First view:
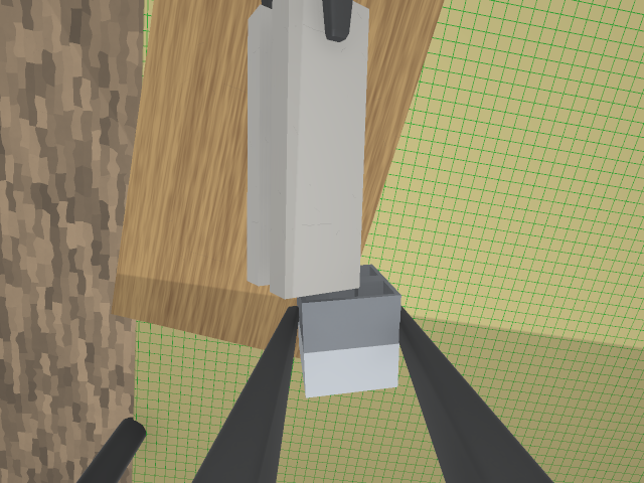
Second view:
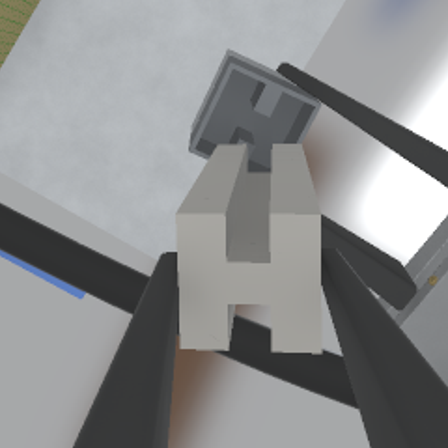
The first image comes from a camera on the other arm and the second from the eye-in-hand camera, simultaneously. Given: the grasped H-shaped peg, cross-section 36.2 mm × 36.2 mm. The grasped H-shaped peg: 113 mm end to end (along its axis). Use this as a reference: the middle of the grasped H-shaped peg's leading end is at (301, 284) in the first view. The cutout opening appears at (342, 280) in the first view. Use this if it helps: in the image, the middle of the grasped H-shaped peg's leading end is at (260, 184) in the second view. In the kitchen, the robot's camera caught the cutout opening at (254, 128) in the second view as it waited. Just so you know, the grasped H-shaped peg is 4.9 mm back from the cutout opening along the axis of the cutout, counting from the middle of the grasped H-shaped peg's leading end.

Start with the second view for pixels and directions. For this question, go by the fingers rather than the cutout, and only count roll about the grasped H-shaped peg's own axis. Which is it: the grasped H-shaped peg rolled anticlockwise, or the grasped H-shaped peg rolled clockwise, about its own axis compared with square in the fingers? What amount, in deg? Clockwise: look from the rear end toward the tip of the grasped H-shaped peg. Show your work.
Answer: Across its tip, its midline runs from (219, 184) to (301, 184)
Square in the fingers, that would run from (219, 185) to (301, 184)
So it's rolled about 0°
Final answer: 0°

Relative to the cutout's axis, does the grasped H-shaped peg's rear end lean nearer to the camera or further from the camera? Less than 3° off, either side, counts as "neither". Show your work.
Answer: Tip at (260, 184)
50 mm back along its center line: (256, 215)
If it were straight, that would be at (271, 232)
The difference has a component of 19.1 px nearer to the camera
At about 2.59 px/mm, that's 19.1 / 2.59 = 7.4 mm
Its rear end leans asin(7.4 / 50) = 9° that way, so its tip points further from the camera
Final answer: Nearer

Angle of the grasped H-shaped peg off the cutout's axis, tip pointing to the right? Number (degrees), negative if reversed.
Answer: 4

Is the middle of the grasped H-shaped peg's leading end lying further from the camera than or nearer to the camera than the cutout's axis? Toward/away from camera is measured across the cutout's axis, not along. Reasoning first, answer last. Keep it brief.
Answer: The second view: tip at (260, 184), cutout at (254, 128)
The first view: tip at (301, 284), cutout at (342, 280)
Let g be the gap along the axis, d the offset away from the second view's camera, and s the offset to the right in the second view
s ≈ -3.5 mm
In the second view it looks 24.6 mm out along the axis: 0.26 g + 0.96 d + 0.02 s = 24.6
In the first view it looks -1.5 mm out along the axis: 0.93 g - 0.28 d - 0.23 s = -1.5
Solving: g = 4.9 mm, d = 24.4 mm
Final answer: Further

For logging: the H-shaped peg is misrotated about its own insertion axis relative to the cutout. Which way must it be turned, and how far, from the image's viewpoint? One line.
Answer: clockwise 27 degrees

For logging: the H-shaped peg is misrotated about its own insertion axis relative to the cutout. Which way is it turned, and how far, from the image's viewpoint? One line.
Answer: counterclockwise 27 degrees
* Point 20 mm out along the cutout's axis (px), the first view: (342, 241)
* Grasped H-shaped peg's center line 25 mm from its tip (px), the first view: (302, 227)
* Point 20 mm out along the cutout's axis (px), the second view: (257, 140)
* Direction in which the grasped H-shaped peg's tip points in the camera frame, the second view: [0.12, -0.13, 0.98]
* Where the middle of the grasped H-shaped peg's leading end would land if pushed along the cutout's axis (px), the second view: (259, 181)
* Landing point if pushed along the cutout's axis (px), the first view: (301, 294)
